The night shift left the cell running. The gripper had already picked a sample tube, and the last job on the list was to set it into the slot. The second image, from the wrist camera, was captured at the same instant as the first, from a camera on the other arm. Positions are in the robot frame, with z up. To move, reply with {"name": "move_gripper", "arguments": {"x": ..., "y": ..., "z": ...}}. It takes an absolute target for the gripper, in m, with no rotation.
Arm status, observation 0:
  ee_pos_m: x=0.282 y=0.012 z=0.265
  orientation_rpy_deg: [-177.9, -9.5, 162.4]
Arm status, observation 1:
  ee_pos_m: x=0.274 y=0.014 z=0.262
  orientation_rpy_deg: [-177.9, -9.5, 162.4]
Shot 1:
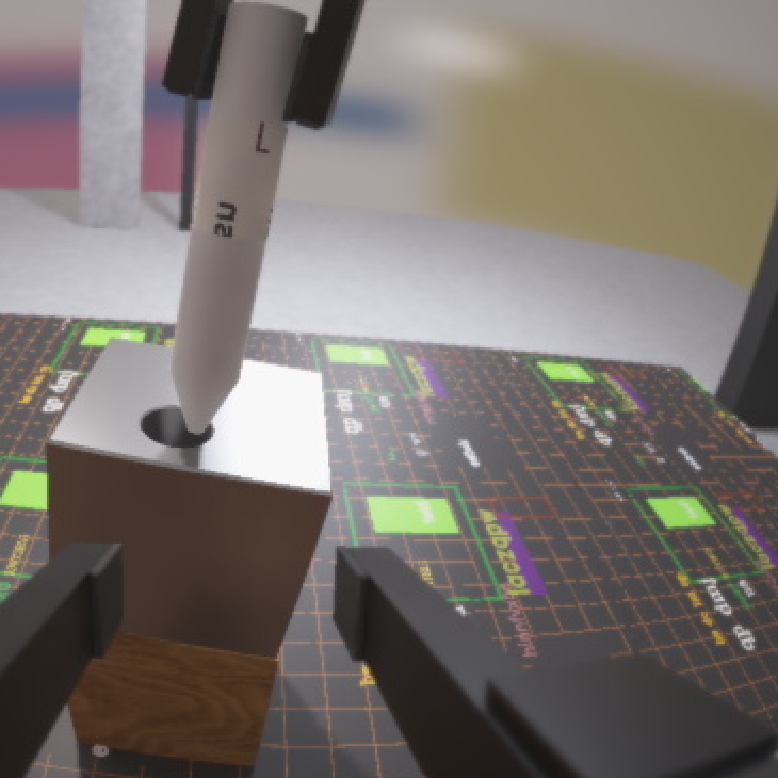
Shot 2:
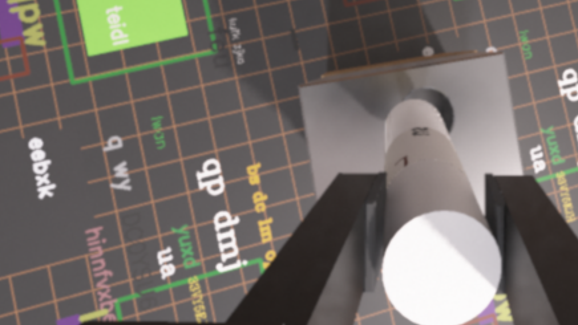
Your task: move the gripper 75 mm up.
{"name": "move_gripper", "arguments": {"x": 0.274, "y": 0.014, "z": 0.337}}
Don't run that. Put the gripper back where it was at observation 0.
{"name": "move_gripper", "arguments": {"x": 0.282, "y": 0.012, "z": 0.265}}
